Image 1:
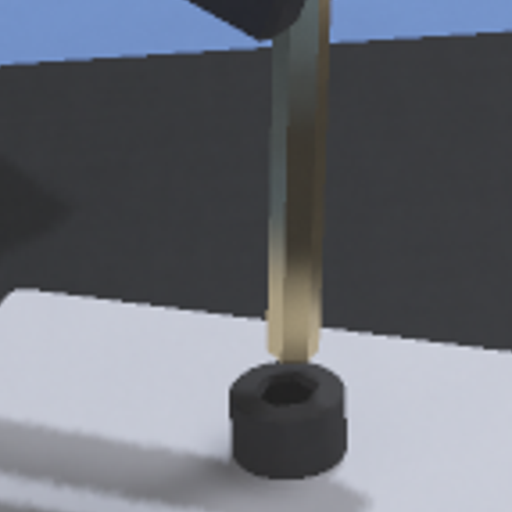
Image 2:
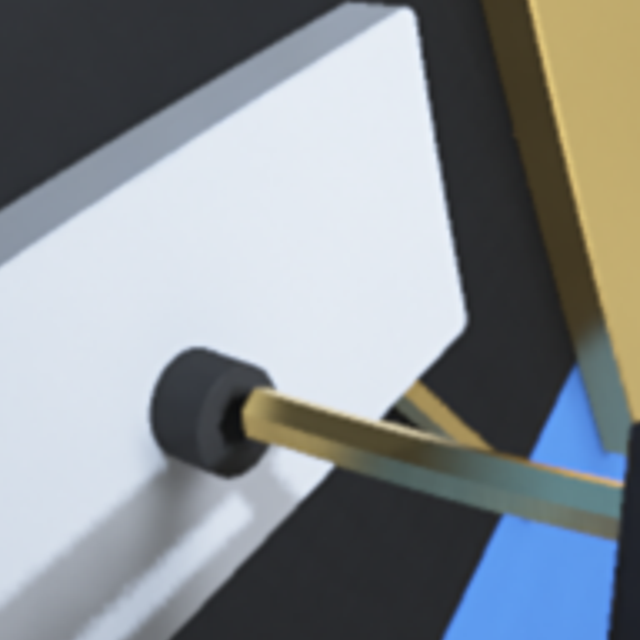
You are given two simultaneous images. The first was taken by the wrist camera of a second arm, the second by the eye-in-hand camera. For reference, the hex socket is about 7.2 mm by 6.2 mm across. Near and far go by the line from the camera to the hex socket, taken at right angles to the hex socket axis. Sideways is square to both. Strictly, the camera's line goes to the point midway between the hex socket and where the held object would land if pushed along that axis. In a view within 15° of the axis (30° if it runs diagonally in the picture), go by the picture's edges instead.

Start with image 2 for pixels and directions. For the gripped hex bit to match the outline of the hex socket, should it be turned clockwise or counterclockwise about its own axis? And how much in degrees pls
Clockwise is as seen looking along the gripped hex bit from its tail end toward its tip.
Counterclockwise, 7°
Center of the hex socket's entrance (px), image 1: [286, 389]
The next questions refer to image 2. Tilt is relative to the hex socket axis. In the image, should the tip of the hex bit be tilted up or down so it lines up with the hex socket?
up
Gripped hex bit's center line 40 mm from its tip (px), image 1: [300, 83]
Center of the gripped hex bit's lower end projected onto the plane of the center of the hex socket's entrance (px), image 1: [294, 376]
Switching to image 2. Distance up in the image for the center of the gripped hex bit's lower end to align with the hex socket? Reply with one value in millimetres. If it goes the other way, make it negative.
-2
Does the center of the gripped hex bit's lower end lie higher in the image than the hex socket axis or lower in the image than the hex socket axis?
Higher
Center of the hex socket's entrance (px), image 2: [241, 422]
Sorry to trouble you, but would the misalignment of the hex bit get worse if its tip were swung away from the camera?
No
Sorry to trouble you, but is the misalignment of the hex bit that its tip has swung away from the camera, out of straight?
No
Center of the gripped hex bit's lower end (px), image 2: [256, 411]
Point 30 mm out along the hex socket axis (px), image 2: [436, 491]
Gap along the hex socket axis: 4 mm
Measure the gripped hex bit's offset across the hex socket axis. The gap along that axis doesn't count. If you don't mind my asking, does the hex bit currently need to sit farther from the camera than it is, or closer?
farther
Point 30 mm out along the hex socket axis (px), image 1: [277, 186]
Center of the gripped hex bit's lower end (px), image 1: [292, 352]
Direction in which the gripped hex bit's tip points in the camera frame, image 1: [0.05, 0.81, 0.58]
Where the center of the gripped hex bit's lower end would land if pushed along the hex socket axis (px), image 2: [234, 403]
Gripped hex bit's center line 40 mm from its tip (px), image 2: [552, 495]
